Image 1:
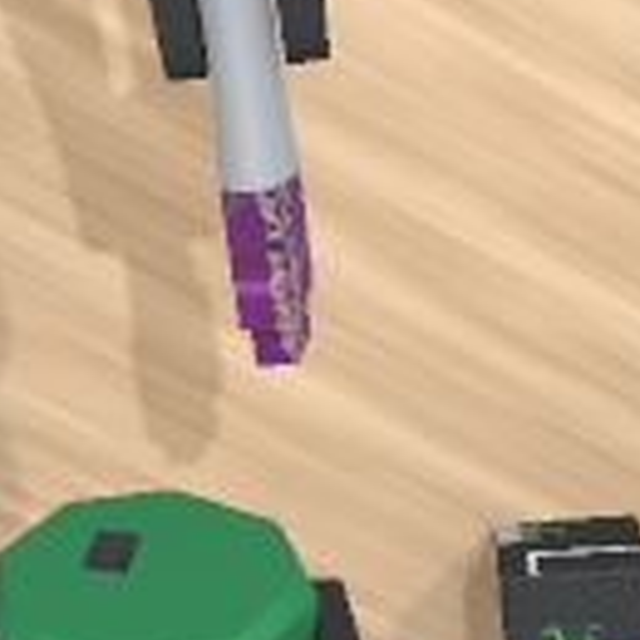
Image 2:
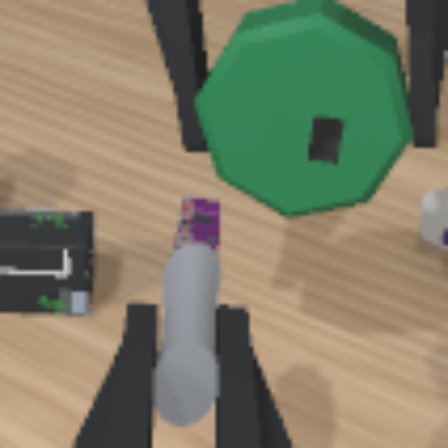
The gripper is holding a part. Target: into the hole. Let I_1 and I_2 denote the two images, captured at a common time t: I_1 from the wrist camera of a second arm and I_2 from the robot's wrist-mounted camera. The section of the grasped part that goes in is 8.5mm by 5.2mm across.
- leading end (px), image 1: x=284, y=351
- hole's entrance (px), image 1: x=111, y=550
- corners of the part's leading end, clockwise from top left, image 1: x=270, y=337, x=310, y=336, x=298, y=364, x=257, y=366
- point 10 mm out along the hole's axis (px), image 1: x=108, y=481
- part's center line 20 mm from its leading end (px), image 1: x=262, y=194
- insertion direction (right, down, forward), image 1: [0.03, 0.89, 0.45]
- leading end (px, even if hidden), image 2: x=195, y=220
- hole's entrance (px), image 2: x=325, y=139
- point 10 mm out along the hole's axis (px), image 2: x=322, y=158
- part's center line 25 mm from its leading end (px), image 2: x=191, y=286
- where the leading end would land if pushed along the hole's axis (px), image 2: x=215, y=169
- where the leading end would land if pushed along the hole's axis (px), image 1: x=282, y=523
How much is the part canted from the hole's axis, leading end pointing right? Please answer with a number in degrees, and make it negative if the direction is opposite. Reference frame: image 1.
8
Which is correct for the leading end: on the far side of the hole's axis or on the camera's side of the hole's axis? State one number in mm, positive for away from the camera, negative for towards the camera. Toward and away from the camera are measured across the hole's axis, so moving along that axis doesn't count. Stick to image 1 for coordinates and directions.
5.9
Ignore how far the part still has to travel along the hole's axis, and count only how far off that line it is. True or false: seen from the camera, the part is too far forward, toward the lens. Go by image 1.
False
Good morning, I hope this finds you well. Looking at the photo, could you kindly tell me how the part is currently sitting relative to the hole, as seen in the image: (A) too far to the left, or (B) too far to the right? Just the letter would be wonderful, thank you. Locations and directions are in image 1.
B
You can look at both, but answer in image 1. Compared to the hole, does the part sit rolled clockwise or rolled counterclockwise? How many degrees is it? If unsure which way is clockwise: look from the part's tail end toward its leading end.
4° clockwise
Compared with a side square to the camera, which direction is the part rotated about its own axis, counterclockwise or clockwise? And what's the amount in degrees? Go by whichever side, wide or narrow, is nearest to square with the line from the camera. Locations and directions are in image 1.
Can't tell exactly from this view: somewhere between 41° clockwise and 9° clockwise. I'd look again from closer, or from another side.
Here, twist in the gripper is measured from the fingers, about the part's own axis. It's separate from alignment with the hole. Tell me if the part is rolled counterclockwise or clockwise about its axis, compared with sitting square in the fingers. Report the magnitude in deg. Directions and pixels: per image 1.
9° clockwise
